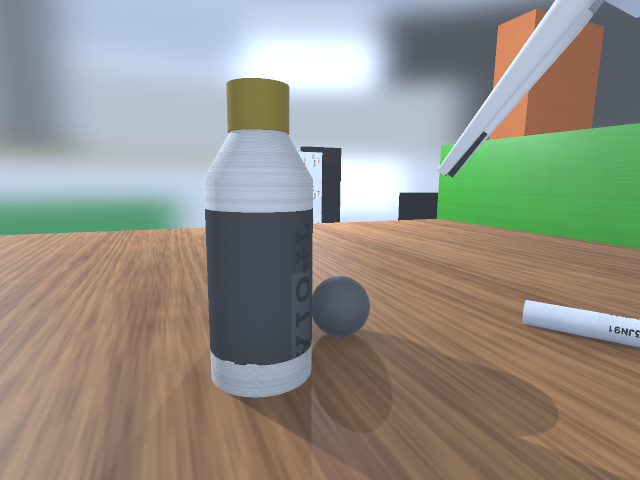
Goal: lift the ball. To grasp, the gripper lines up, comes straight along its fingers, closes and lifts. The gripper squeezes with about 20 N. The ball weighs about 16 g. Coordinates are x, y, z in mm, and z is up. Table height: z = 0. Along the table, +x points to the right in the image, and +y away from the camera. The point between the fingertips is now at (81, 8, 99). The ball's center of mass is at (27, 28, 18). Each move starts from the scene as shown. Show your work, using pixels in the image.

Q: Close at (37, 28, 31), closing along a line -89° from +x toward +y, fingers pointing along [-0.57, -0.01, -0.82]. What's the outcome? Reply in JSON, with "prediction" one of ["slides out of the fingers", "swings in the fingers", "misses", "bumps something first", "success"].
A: Open fingertips: (349, 268) and (367, 311)
Their height above the table: 31 mm
Way in: clear.
The fingers overlap it by 2 mm from their tips.
They meet a corner or a slope.
That's too steep for friction to hold.
Answer: {"prediction": "slides out of the fingers"}

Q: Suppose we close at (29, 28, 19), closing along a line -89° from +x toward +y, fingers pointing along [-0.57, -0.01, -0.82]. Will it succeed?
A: Open fingertips: (338, 285) and (351, 335)
Their height above the table: 19 mm
Way in: clear.
The fingers overlap it by 17 mm from their tips.
Width at the pads: 36 mm
Once gripped, the pads press on it about 15° from head-on.
Weight: about 16 g
Center of mass: (339, 305)
The pads can hold that.
Answer: Yes.

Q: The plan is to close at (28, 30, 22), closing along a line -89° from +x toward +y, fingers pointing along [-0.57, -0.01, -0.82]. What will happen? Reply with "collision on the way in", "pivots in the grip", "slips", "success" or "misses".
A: Open fingertips: (336, 280) and (348, 328)
Their height above the table: 22 mm
Way in: clear.
The fingers overlap it by 15 mm from their tips.
Width at the pads: 35 mm
Once gripped, the pads press on it about 15° from head-on.
Weight: about 16 g
Center of mass: (339, 305)
The pads can hold that.
Answer: success

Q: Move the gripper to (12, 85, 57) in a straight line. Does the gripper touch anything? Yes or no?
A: Path of the gripper's tip: (446, 174) to (317, 230)
Height above the table: 99 mm to 57 mm
After 100 mm, a finger hits the steel cylinder at (299, 232).
Answer: Yes

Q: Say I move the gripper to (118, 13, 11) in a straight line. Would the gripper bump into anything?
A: Path of the gripper's tip: (446, 174) to (497, 327)
Height above the table: 99 mm to 11 mm
Nothing is in the way.
Answer: No

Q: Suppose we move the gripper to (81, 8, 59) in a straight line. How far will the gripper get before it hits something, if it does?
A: Path of the gripper's tip: (446, 174) to (441, 248)
Height above the table: 99 mm to 59 mm
Nothing is in the way.
Answer: All the way
